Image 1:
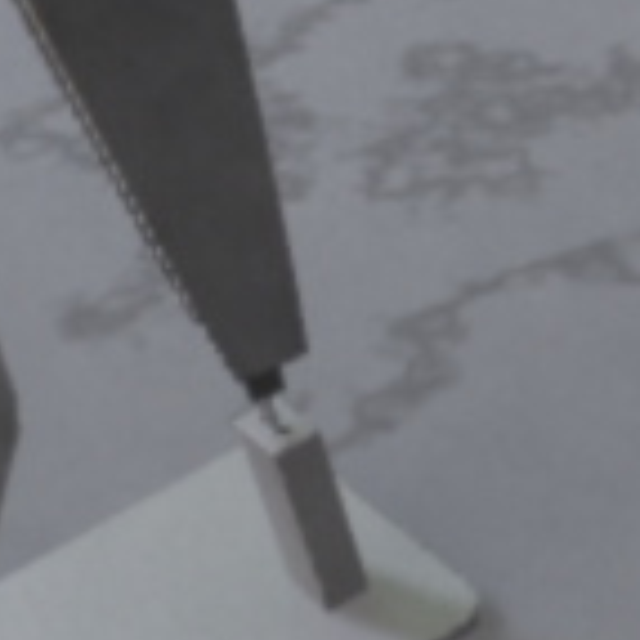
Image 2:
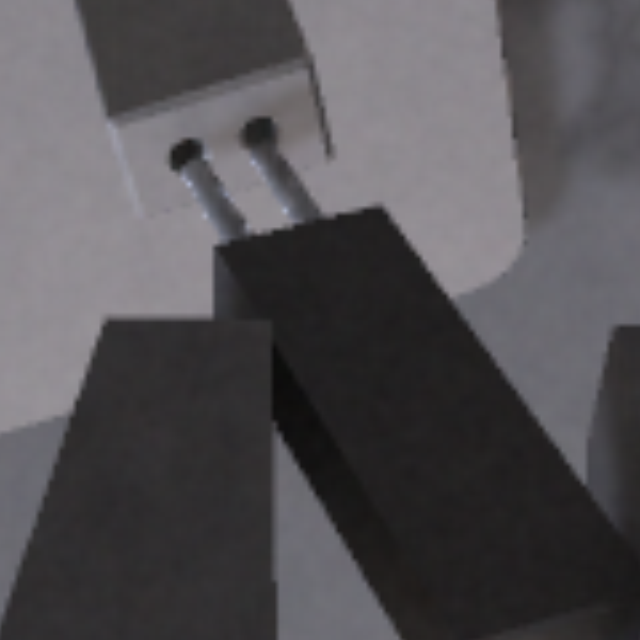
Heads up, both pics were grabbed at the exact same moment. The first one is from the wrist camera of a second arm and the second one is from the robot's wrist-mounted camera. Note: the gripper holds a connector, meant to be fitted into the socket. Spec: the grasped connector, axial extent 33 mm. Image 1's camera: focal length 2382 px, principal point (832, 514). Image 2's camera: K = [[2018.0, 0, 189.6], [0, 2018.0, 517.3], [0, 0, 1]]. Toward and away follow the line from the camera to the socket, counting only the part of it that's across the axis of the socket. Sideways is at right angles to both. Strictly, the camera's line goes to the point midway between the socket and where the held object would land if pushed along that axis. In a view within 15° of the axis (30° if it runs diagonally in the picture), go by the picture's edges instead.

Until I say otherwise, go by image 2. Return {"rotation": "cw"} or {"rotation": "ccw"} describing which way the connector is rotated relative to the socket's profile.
{"rotation": "cw"}

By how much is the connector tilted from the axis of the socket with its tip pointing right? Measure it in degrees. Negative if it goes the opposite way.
-10

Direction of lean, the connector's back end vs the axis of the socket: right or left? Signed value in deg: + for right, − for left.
10

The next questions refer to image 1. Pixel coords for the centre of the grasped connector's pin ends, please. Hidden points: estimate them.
(270, 422)

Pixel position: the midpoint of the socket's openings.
(275, 423)

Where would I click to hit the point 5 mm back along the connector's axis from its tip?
(262, 393)

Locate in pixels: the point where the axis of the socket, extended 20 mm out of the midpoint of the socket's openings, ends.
(230, 289)

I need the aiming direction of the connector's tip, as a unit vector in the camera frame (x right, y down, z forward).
[0.02, 0.66, 0.75]

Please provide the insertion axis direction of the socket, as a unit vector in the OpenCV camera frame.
[0.11, 0.76, 0.64]

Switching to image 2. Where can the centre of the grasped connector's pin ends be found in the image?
(229, 161)

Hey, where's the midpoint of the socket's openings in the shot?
(224, 145)

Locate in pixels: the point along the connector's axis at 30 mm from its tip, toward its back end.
(524, 611)

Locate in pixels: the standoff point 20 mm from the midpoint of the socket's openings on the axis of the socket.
(322, 442)

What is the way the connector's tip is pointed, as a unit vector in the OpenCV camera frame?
[-0.36, -0.68, 0.64]

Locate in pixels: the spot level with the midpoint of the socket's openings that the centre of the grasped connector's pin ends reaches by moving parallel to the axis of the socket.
(227, 154)

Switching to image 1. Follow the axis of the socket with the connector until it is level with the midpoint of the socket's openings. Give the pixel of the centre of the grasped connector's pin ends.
(272, 426)
